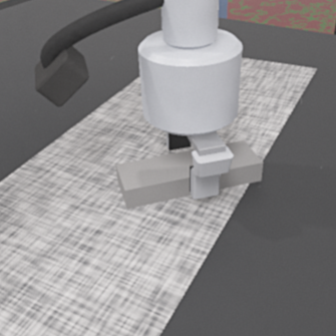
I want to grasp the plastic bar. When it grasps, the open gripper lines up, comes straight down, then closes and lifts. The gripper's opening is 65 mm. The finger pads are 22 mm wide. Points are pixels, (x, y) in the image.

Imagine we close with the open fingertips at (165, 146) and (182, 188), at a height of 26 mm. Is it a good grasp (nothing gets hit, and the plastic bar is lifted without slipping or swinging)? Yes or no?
No
